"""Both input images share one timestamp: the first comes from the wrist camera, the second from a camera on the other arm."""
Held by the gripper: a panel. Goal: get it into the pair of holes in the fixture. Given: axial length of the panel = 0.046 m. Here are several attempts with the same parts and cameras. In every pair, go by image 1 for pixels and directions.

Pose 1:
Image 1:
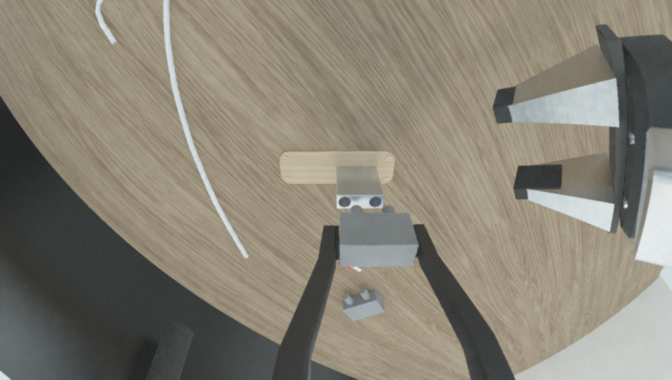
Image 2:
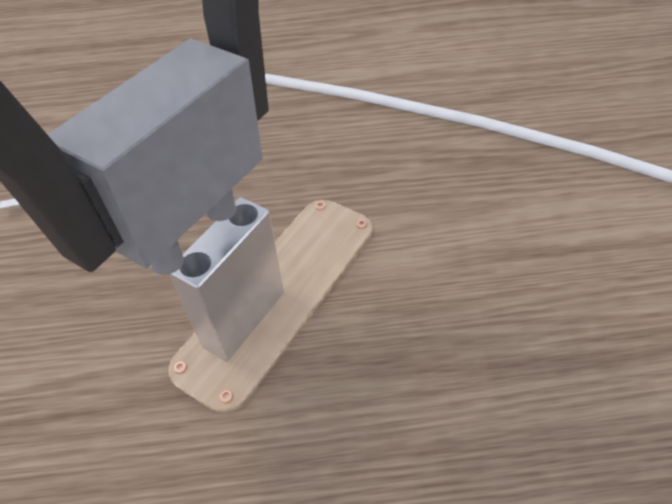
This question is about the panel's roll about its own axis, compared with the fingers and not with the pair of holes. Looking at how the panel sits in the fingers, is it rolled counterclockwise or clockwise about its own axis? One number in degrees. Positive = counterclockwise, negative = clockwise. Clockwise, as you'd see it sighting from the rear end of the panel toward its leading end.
0
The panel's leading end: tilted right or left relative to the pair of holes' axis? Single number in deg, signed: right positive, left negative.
1
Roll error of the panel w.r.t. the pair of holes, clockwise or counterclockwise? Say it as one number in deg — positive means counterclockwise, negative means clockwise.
0
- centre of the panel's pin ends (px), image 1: (372, 209)

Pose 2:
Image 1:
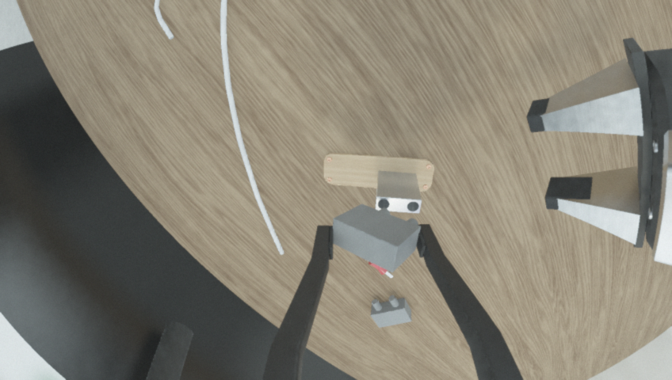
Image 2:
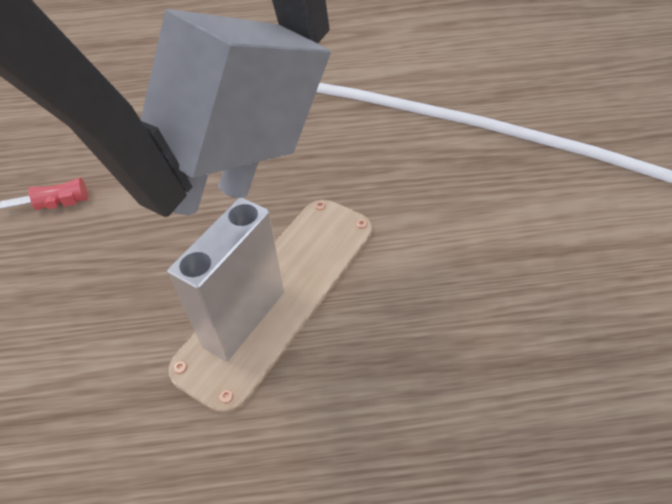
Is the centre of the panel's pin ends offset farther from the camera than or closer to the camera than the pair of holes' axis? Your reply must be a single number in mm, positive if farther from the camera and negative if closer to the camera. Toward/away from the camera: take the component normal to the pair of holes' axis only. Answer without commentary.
0
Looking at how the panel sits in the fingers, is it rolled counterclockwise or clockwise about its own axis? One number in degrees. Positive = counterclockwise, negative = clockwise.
-5
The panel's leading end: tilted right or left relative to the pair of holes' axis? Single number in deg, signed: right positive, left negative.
29
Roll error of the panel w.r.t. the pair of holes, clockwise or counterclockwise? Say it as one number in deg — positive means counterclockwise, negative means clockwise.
0
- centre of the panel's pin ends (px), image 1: (398, 218)
